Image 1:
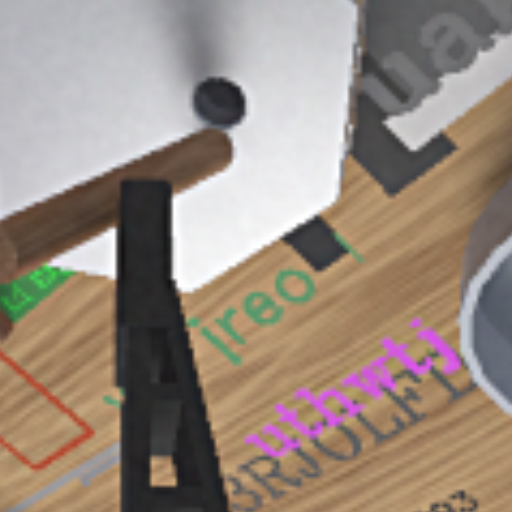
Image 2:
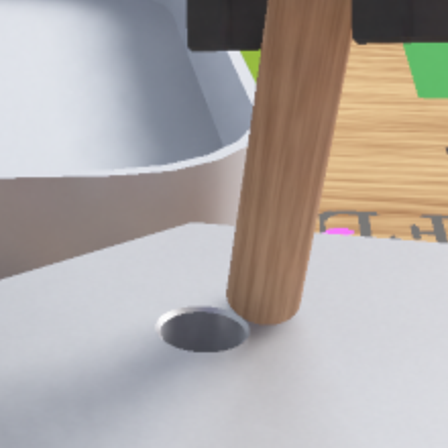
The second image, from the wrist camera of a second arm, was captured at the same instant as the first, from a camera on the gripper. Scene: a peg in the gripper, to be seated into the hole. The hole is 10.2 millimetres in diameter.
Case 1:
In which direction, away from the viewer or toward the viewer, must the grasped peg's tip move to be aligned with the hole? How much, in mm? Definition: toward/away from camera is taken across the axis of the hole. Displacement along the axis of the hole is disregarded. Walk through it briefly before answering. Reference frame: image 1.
Image 1: tip at (213, 149), hole at (219, 103)
Image 2: tip at (263, 296), hole at (202, 328)
Let g be the gap along the axis, d the offset away from image 1's camera, and s the offset to the right in image 1
s ≈ 2.9 mm
In image 1 it looks 8.4 mm out along the axis: 0.49 g + 0.87 d - 0.01 s = 8.4
In image 2 it looks 4.2 mm out along the axis: 0.87 g + 0.15 d + 0.46 s = 4.2
Solving: g = 1.8 mm, d = 8.7 mm
Answer: 8.7 mm toward
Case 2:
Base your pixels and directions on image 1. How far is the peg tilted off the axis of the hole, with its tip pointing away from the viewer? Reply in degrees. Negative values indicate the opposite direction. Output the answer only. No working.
+3
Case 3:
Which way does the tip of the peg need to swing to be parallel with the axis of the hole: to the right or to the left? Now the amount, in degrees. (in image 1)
21° left
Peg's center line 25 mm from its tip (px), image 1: (140, 184)
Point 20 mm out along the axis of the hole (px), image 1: (193, 153)
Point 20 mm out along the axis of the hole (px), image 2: (207, 174)
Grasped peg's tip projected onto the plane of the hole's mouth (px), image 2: (262, 309)
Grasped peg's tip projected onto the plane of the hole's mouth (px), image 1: (215, 145)
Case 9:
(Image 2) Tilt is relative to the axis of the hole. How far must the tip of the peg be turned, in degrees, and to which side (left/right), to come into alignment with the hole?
4 degrees, right
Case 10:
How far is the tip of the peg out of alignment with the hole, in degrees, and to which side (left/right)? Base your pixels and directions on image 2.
4 degrees, left
